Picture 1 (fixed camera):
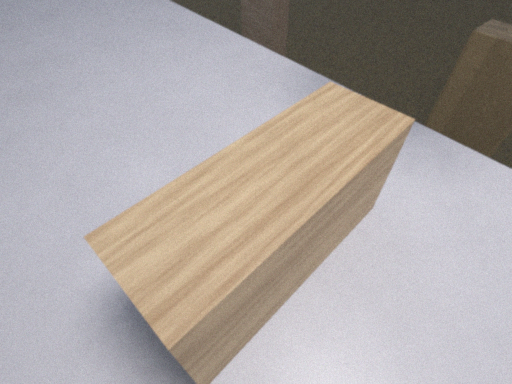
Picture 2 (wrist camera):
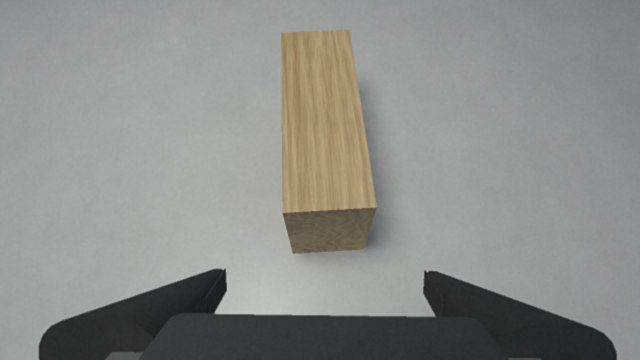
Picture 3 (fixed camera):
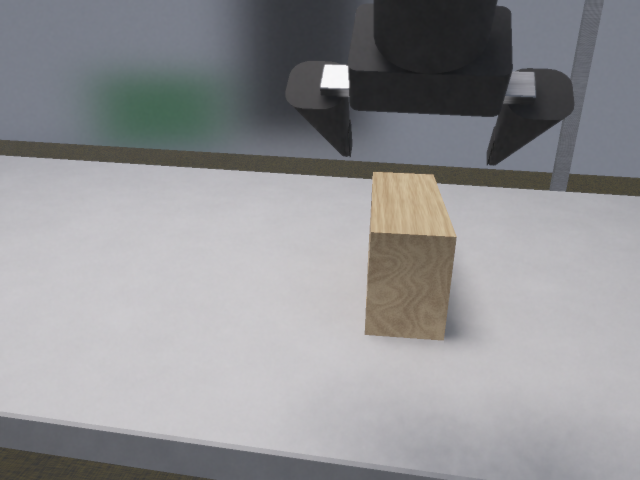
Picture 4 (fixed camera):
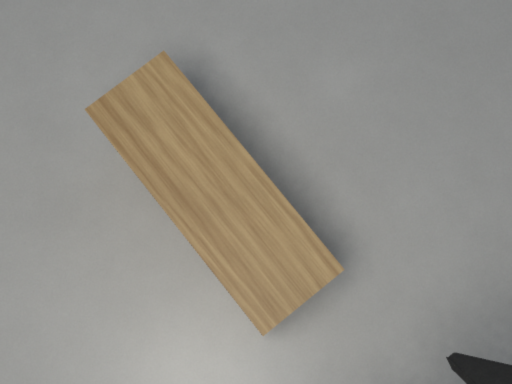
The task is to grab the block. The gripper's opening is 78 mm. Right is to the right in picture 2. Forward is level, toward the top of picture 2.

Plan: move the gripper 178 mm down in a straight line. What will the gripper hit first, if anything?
The table
